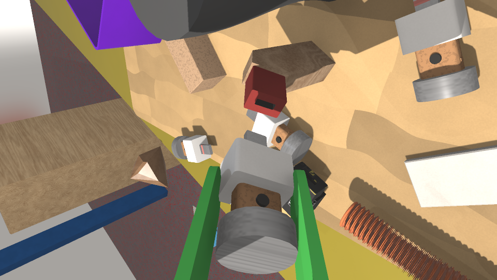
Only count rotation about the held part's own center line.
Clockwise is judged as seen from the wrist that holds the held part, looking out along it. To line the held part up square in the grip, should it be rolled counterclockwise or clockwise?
counterclockwise

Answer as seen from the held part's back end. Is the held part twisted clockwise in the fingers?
yes

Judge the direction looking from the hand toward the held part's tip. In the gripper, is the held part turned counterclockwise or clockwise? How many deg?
24 degrees clockwise
